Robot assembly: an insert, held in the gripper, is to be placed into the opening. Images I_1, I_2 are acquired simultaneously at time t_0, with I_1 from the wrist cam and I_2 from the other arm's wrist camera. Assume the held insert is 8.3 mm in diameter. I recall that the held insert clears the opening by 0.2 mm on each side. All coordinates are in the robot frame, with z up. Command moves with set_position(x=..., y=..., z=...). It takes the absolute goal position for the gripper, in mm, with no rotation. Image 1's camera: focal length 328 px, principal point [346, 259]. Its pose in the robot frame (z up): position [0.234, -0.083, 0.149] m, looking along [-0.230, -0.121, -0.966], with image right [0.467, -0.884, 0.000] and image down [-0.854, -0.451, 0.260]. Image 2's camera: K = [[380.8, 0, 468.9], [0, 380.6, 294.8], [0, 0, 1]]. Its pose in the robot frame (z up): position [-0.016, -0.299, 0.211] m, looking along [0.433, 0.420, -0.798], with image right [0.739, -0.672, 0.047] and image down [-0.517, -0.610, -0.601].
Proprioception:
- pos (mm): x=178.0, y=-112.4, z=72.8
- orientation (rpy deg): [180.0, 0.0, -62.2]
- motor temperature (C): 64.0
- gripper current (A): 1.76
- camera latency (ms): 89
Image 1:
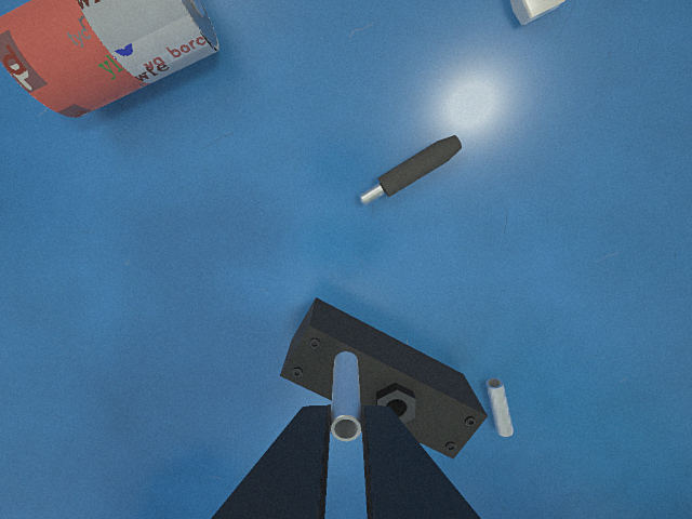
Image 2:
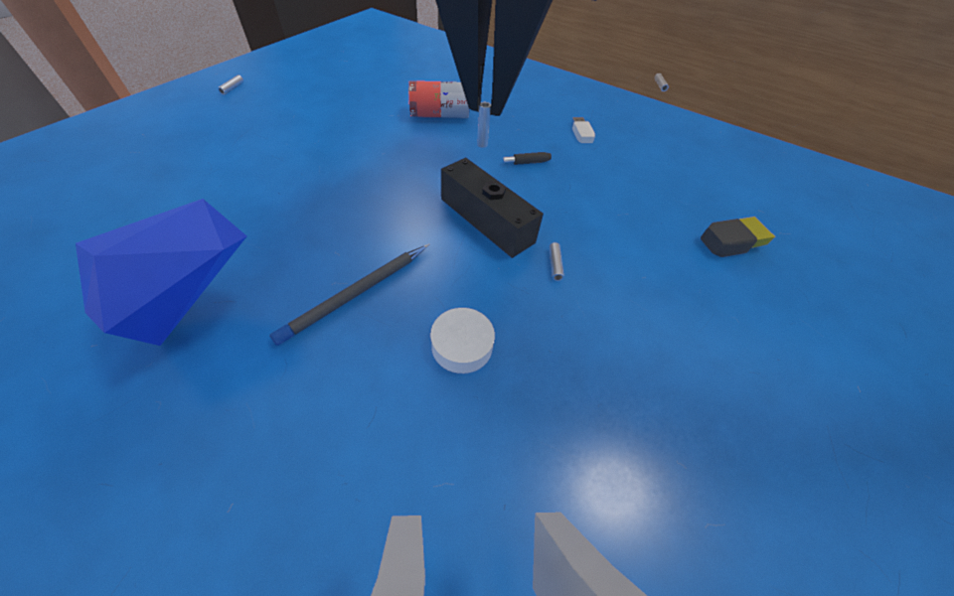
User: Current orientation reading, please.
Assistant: [180.0, 0.0, -62.2]
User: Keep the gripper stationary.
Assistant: set_position(x=178.0, y=-112.4, z=72.8)
